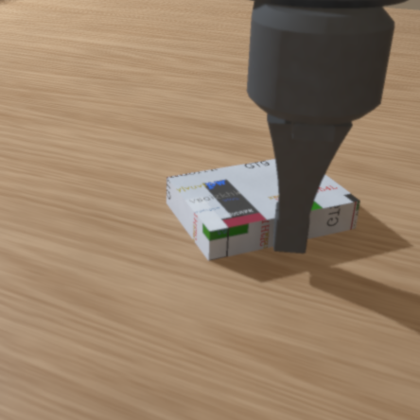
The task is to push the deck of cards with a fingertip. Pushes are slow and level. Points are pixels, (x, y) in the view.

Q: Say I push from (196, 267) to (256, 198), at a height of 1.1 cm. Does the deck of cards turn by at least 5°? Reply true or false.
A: true
